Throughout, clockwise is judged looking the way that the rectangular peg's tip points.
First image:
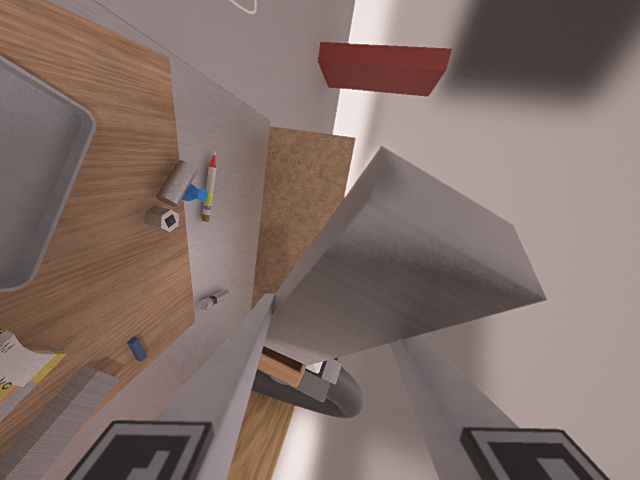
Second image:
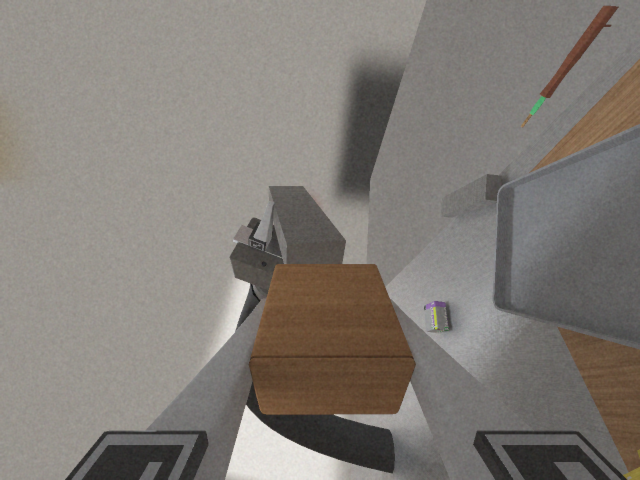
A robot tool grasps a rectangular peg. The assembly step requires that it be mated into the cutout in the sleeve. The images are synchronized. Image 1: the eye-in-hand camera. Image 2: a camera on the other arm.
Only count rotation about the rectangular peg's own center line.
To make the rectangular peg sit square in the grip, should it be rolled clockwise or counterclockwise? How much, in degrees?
Counterclockwise, 17°
